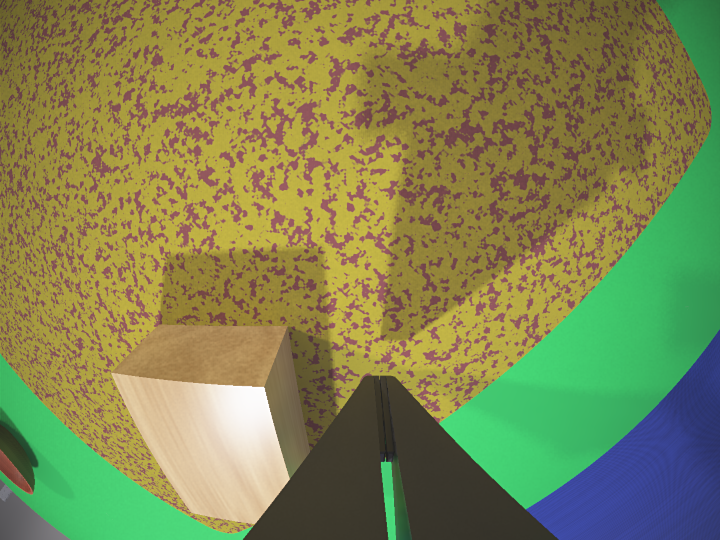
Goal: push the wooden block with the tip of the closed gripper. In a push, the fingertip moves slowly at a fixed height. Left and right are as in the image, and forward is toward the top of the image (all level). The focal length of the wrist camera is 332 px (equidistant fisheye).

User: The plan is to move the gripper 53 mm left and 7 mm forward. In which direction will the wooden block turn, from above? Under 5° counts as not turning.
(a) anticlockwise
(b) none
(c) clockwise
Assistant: a

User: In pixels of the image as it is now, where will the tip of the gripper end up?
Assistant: (232, 360)

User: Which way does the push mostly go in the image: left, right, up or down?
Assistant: left
